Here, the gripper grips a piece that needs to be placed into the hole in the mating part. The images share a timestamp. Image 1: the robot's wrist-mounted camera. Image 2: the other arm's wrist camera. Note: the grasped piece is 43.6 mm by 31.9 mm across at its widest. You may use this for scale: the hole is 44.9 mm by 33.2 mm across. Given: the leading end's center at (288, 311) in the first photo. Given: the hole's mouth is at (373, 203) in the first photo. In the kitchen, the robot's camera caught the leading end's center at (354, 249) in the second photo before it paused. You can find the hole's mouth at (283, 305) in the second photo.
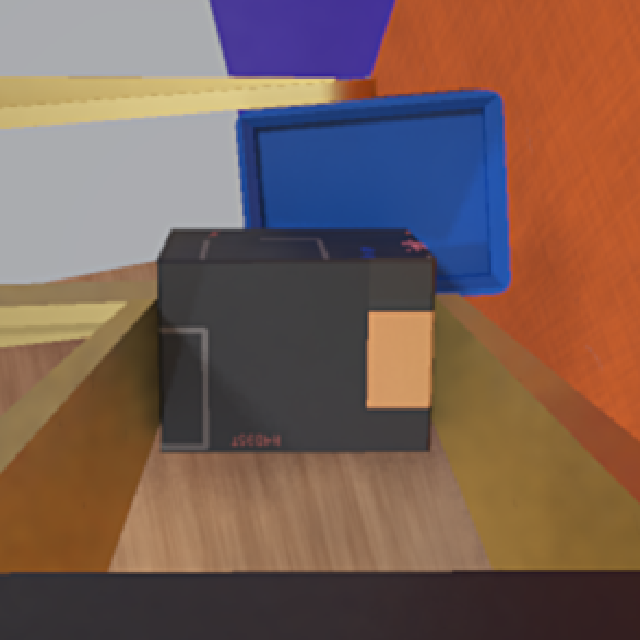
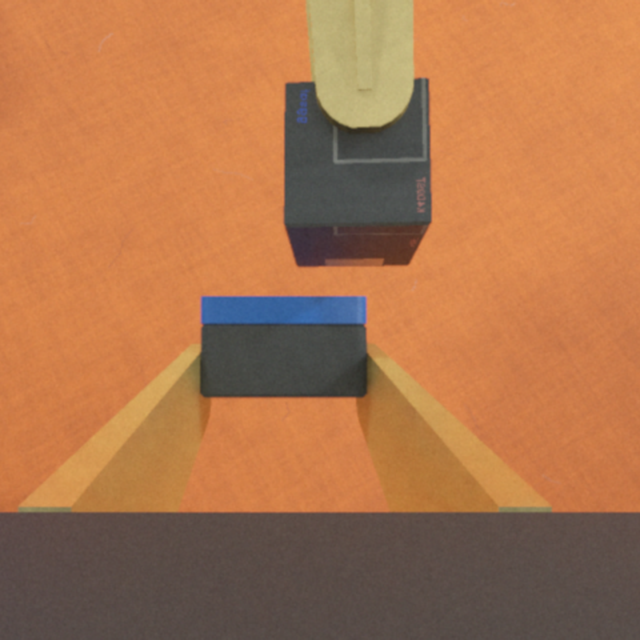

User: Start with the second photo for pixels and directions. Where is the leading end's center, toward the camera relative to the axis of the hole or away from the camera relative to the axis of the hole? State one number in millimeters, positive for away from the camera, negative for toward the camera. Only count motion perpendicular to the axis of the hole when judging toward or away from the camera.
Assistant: -16.8

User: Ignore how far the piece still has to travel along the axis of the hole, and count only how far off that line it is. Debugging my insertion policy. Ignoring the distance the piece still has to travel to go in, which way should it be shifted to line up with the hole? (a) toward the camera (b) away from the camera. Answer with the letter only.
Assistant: b

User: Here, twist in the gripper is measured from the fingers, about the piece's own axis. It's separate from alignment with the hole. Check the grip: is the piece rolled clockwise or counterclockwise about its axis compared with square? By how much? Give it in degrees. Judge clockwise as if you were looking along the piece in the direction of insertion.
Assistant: Clockwise, 1°

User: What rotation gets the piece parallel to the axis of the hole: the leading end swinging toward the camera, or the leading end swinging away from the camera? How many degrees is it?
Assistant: Away, 4°

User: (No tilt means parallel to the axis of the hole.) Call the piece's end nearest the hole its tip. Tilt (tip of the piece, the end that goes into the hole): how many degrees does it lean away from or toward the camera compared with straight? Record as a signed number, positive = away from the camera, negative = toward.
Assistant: -4°

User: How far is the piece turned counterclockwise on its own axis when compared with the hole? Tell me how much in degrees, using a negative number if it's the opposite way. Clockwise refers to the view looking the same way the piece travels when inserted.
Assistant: -5

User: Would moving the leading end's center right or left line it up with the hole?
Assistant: Left

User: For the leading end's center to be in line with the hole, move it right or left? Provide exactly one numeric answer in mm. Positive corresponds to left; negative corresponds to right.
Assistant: 18.5

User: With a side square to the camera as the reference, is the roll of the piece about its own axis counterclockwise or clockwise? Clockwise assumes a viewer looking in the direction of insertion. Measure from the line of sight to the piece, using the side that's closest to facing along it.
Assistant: Counterclockwise

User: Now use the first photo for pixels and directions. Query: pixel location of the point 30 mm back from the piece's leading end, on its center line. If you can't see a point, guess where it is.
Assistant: (295, 352)

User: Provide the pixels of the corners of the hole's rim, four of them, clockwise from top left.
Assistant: (252, 127), (486, 107), (493, 277), (266, 294)

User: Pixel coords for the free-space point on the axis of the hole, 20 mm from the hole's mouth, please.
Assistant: (379, 217)

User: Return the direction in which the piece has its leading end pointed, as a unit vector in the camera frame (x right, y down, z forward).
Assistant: [0.01, -0.19, 0.98]

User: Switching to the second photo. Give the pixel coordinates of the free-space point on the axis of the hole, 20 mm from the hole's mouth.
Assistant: (283, 233)

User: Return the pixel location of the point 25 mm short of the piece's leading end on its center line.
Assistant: (353, 152)

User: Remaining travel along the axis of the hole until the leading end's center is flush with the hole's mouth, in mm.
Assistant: 12.4 mm

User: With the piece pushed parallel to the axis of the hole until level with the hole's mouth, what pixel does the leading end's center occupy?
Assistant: (354, 298)

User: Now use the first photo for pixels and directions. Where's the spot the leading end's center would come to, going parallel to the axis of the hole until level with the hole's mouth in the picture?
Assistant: (290, 297)

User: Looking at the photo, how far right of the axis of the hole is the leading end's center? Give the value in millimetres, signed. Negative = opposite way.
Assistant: -16.2
